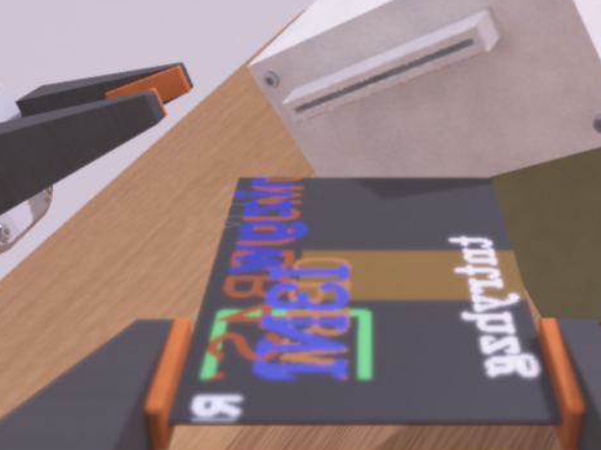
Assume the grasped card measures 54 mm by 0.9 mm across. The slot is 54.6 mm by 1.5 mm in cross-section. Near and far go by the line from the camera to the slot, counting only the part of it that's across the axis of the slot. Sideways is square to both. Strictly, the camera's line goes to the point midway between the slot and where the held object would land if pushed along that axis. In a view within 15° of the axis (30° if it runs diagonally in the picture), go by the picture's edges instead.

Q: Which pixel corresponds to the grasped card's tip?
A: (364, 178)
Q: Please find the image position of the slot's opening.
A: (376, 79)
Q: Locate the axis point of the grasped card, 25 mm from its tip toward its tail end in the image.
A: (364, 229)
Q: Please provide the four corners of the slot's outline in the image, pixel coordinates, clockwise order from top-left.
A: (295, 108), (468, 39), (471, 45), (298, 113)
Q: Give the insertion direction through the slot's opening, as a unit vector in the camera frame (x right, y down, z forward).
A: [0.44, -0.66, 0.61]
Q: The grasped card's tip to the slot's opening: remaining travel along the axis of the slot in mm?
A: 26.9 mm
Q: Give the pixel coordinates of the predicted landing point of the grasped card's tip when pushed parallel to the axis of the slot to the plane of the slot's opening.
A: (415, 113)
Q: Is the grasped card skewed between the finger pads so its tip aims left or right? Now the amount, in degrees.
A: 0.0 degrees
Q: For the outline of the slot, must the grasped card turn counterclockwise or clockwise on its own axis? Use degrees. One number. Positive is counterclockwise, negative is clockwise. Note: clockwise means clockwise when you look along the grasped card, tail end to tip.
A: +30.9
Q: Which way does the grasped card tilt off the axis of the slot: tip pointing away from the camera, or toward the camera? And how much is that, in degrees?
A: 27.6 degrees away
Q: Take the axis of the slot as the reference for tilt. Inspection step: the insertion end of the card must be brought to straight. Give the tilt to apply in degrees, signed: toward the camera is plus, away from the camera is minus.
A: 27.6°
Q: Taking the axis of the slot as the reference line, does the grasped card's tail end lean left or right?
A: right
